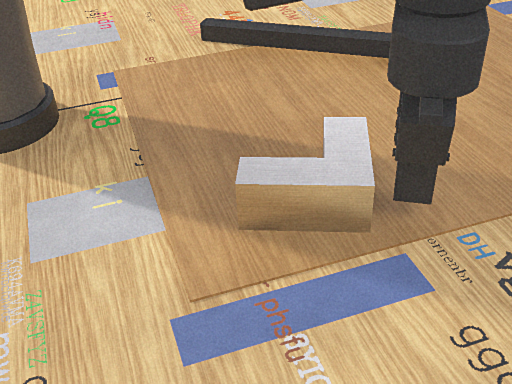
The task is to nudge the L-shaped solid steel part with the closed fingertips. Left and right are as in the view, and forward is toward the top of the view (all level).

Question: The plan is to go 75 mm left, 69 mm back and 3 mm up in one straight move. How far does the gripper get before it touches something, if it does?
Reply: About 21 mm
